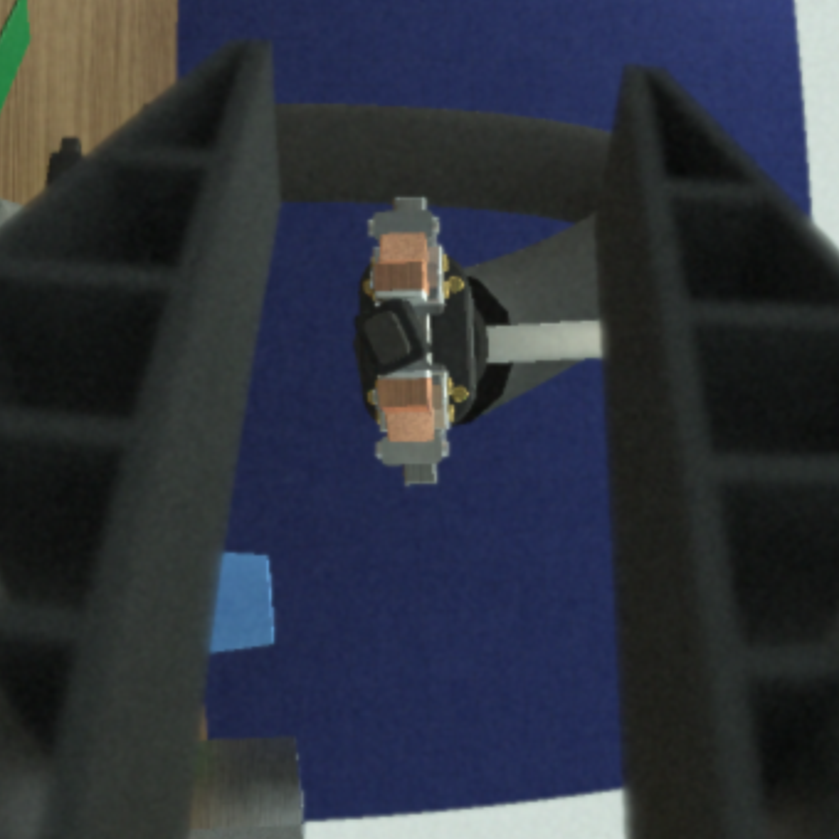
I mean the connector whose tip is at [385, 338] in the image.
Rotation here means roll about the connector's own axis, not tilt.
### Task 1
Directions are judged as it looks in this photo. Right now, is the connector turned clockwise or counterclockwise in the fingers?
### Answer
Counterclockwise
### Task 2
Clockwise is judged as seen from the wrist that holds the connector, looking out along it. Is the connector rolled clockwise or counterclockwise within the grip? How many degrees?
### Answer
Clockwise, 23°
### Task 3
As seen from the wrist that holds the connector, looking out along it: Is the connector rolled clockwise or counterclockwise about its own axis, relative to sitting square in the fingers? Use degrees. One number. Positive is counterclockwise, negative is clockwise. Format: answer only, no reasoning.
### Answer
-23
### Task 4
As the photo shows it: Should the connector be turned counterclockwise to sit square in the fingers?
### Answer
No
